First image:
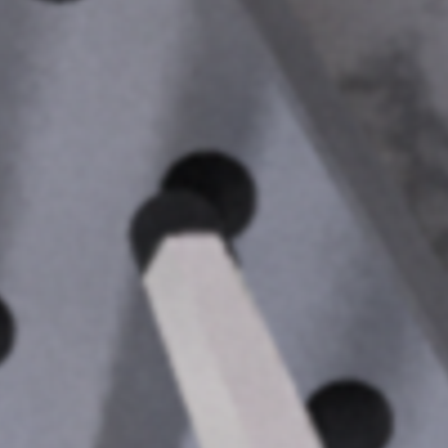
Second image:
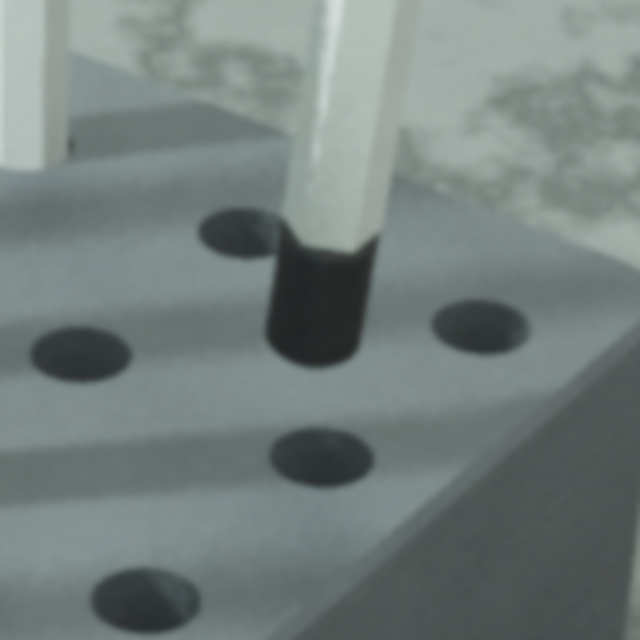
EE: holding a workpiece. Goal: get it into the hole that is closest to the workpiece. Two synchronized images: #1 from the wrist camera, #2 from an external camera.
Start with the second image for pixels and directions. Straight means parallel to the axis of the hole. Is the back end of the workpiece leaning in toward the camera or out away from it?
toward
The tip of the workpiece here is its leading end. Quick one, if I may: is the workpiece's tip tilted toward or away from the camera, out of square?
Away
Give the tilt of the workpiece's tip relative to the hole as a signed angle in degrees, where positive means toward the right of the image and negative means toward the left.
-4.5°
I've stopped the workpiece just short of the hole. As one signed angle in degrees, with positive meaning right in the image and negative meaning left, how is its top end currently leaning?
4.5°
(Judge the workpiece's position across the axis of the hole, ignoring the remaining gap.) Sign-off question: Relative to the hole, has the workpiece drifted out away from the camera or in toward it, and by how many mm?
Out away from the camera, 2.4 mm
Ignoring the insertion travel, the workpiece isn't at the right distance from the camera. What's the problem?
It's too far from the camera.
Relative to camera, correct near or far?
Near
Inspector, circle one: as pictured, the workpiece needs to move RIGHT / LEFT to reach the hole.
Right
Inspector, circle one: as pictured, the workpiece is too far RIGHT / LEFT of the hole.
Left
